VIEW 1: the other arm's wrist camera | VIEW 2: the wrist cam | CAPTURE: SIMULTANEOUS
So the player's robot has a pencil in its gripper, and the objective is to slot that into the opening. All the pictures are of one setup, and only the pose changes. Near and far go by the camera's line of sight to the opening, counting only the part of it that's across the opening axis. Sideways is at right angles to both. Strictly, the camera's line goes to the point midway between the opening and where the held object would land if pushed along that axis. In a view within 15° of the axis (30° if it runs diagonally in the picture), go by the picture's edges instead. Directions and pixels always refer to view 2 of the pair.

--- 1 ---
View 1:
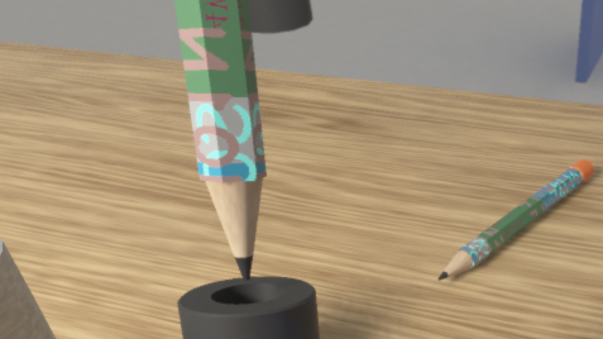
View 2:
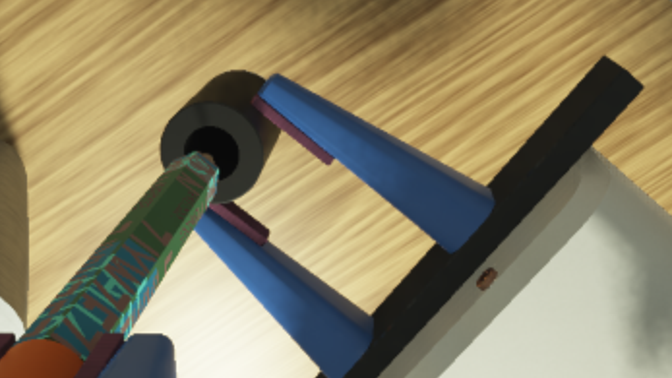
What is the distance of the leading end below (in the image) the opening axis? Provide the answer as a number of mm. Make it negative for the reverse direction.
0.0
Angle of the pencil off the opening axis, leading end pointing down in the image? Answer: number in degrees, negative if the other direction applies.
0
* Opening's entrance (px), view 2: [211, 154]
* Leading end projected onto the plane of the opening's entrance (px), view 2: [211, 154]

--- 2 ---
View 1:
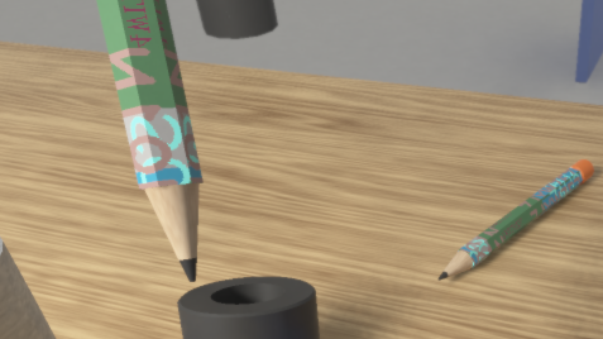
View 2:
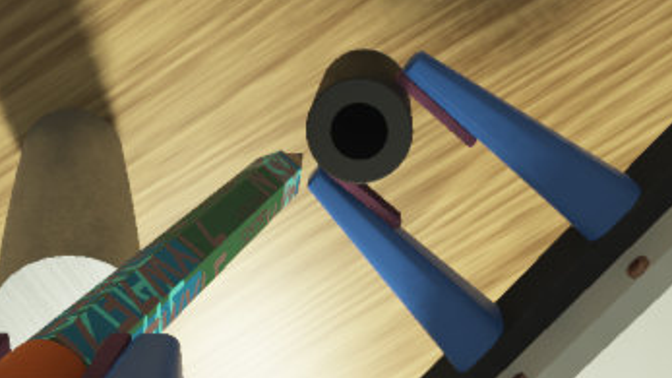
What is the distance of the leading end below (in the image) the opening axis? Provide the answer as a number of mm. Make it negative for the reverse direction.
4.7
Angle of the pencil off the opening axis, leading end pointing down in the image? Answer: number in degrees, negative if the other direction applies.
0
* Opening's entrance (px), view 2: [359, 131]
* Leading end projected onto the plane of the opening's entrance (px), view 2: [300, 155]

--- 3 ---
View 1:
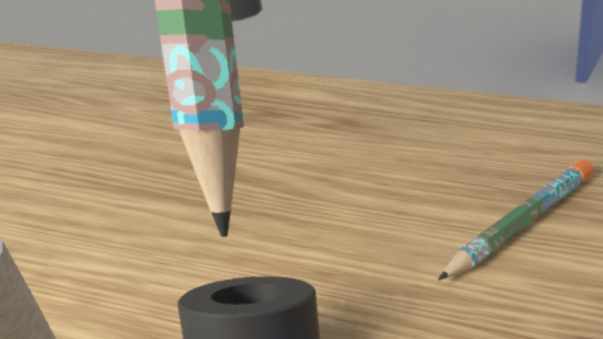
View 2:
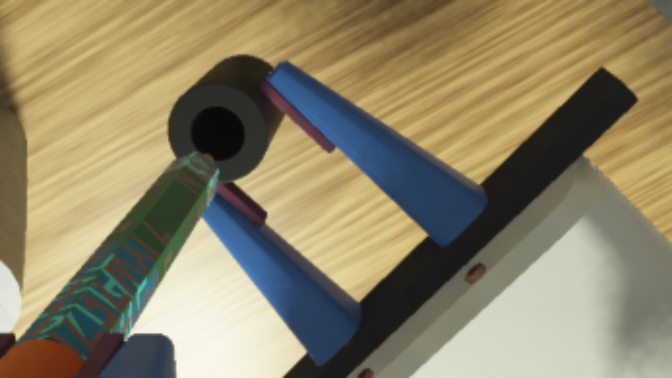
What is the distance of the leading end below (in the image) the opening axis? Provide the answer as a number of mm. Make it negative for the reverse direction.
2.5
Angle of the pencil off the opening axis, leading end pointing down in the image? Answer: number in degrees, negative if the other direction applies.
0
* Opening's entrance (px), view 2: [217, 133]
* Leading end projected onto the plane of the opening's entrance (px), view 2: [217, 146]

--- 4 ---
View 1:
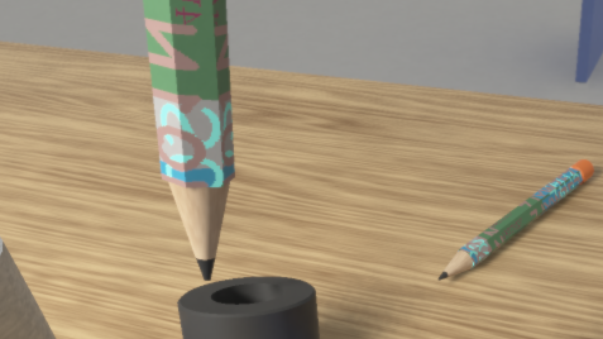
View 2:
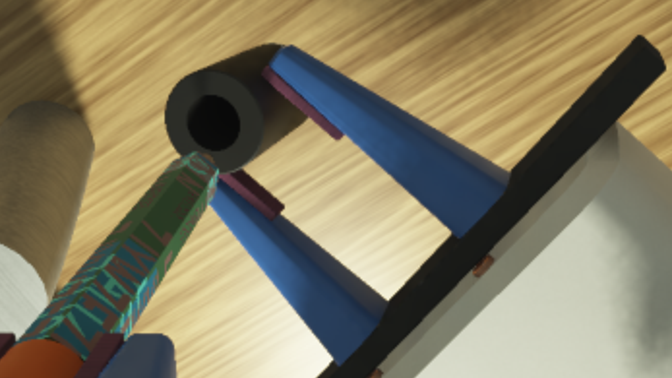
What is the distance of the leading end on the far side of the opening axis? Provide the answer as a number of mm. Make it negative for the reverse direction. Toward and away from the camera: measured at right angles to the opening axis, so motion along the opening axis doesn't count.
3.0
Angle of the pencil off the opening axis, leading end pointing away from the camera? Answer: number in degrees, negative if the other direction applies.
9
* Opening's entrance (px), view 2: [213, 123]
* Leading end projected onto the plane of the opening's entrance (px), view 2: [215, 152]

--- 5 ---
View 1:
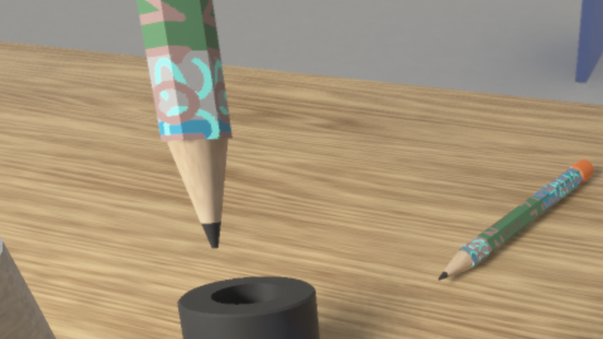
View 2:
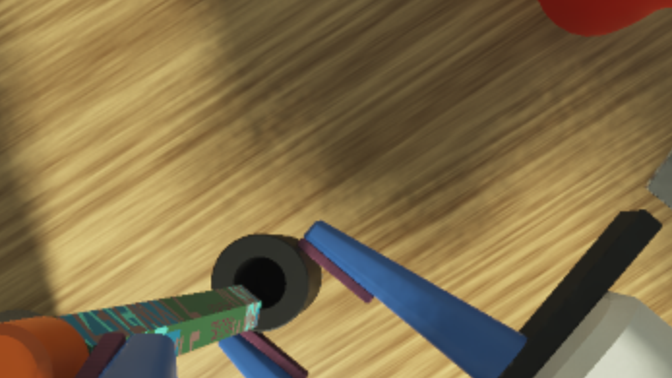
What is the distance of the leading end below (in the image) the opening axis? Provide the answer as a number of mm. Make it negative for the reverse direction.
4.2
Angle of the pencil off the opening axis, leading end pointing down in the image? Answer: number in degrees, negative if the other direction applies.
0
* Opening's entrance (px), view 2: [259, 283]
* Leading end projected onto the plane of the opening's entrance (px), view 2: [260, 302]

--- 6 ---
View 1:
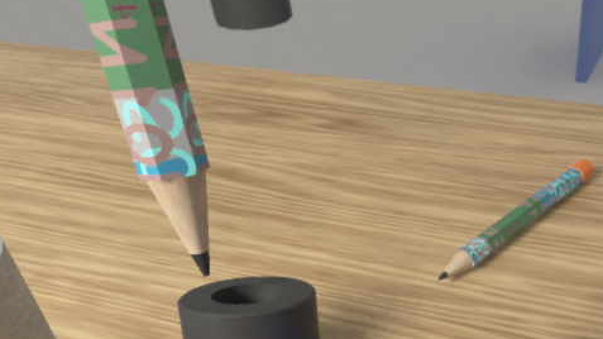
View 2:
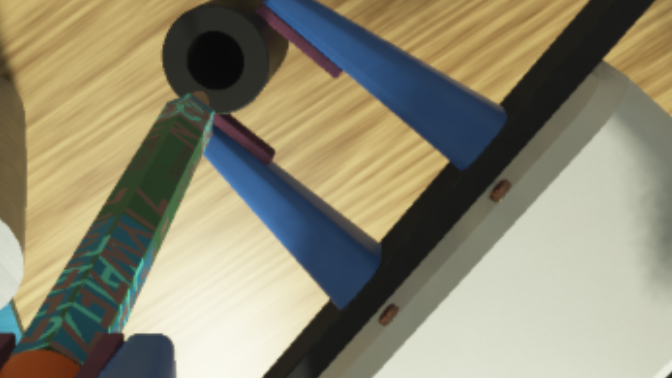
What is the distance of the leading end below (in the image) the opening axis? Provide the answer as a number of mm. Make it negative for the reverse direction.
5.4
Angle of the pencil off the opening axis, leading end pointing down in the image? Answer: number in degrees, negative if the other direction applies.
-8
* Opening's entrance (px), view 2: [215, 60]
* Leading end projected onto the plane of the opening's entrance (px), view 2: [206, 89]
